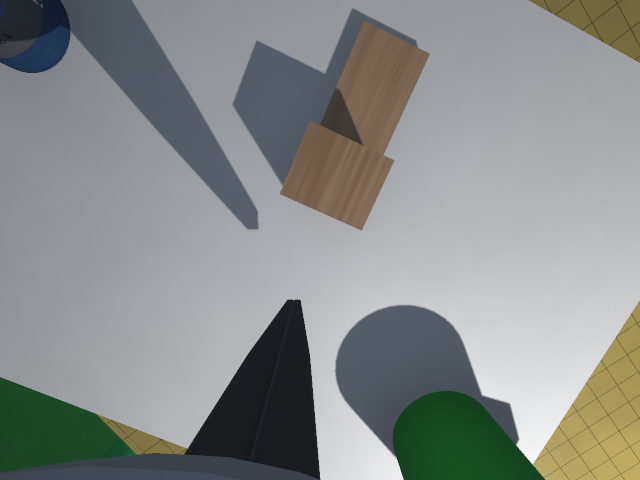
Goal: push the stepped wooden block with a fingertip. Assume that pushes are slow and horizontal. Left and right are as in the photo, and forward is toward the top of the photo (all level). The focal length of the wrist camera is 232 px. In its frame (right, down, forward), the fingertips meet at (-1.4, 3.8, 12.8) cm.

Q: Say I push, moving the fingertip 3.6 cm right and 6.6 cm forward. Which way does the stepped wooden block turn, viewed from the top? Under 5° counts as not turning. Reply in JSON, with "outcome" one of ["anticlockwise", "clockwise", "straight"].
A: {"outcome": "anticlockwise"}

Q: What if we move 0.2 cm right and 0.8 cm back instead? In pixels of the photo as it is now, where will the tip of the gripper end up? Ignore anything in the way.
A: (297, 322)

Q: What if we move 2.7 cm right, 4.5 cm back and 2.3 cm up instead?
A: (348, 418)

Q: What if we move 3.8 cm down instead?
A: (299, 286)
